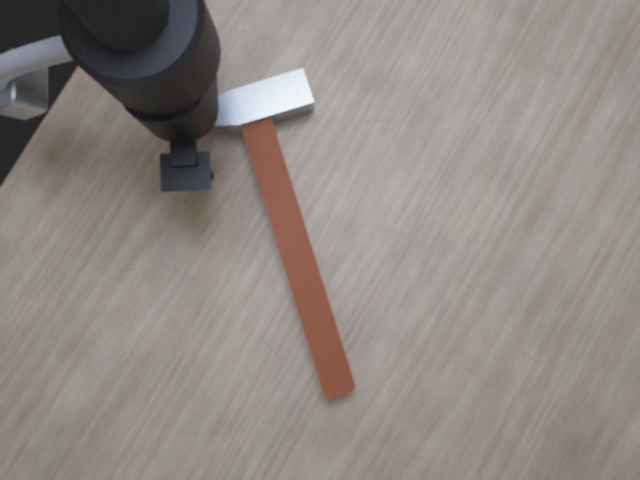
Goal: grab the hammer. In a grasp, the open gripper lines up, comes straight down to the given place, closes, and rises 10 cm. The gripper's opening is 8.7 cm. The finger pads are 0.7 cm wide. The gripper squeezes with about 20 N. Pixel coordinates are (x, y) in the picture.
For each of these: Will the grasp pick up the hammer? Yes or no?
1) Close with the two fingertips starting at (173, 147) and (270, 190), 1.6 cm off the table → No
